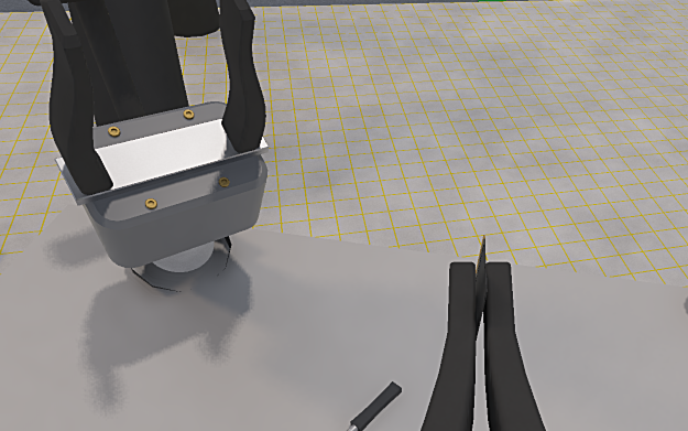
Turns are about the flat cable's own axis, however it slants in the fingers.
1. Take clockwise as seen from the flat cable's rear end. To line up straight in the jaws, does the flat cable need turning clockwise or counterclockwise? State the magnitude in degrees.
counterclockwise, 12°
